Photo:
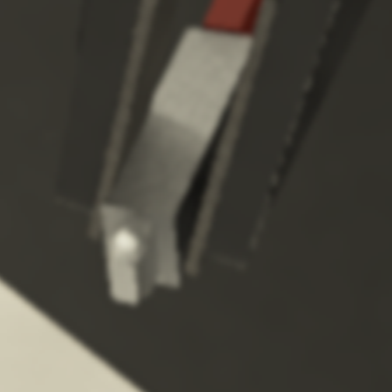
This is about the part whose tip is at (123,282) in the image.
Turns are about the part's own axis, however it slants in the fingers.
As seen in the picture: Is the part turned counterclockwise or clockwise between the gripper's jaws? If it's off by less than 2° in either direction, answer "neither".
Counterclockwise
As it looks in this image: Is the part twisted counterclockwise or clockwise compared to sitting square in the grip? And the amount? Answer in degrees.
14° counterclockwise
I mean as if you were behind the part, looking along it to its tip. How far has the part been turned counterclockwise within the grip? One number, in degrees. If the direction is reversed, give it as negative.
-14
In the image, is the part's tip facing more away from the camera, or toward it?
Toward
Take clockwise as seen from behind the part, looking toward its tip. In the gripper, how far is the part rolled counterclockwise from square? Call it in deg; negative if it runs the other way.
-14
